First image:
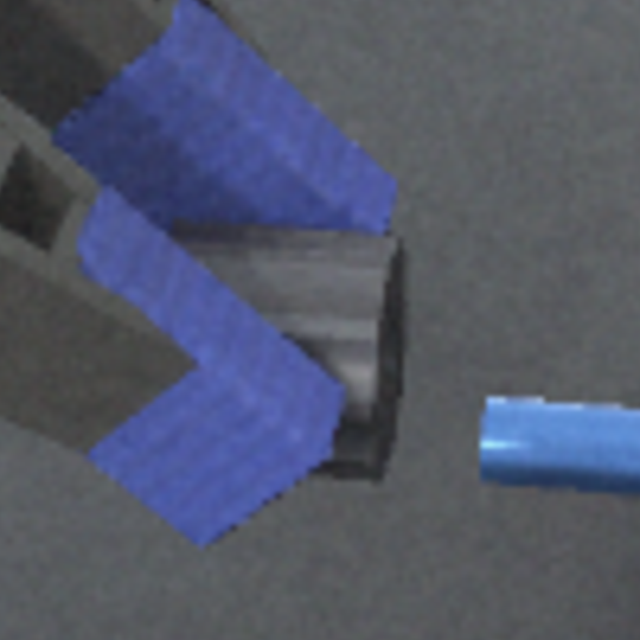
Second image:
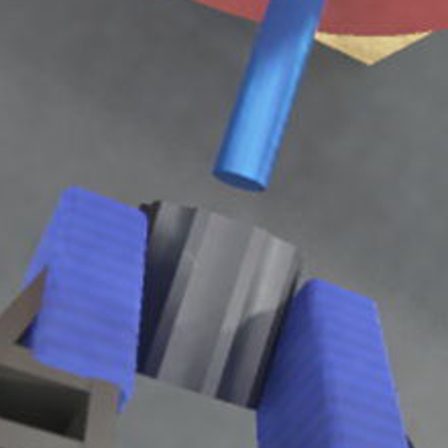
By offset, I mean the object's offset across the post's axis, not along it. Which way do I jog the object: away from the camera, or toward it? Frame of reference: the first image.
away

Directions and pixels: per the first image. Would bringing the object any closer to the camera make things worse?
Yes

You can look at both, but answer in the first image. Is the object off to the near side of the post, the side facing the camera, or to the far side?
near

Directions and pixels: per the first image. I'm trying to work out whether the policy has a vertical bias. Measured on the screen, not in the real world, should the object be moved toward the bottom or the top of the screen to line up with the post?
Bottom

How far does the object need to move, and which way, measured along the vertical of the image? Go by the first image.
6.0 mm toward the bottom

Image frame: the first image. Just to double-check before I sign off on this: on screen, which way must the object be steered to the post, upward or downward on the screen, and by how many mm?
Downward, 6.0 mm
